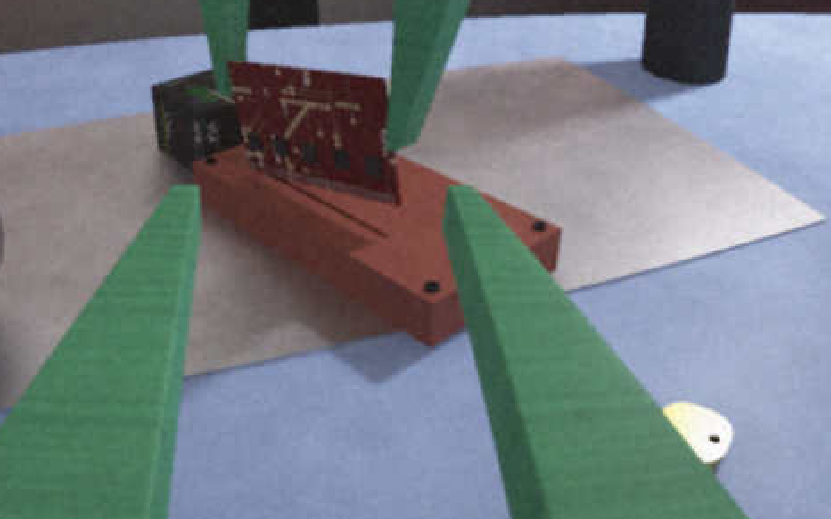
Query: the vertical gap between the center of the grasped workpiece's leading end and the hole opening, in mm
5.7 mm

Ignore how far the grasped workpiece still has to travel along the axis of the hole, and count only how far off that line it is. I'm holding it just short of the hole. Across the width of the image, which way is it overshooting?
To the right.

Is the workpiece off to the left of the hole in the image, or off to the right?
It's off to the right.

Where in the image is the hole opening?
(317, 199)

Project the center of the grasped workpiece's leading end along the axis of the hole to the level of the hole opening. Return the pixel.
(320, 200)

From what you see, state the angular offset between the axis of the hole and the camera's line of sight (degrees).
62°

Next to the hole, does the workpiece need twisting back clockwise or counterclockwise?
clockwise

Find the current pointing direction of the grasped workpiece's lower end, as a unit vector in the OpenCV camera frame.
[0.17, 0.89, 0.43]

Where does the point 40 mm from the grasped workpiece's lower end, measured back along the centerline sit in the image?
(301, 79)

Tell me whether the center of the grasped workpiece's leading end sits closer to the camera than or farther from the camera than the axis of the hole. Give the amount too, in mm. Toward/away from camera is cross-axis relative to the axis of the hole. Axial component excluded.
closer, 1.3 mm

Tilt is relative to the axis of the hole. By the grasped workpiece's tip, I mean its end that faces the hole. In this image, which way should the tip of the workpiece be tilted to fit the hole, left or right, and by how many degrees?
Left, 7 degrees

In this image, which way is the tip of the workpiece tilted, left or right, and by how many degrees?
Right, 7 degrees

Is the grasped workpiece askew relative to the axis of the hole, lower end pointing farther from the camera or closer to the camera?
closer

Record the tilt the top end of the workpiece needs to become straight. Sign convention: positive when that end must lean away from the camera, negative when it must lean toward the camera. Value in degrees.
-2°

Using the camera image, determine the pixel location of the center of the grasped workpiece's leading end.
(319, 186)
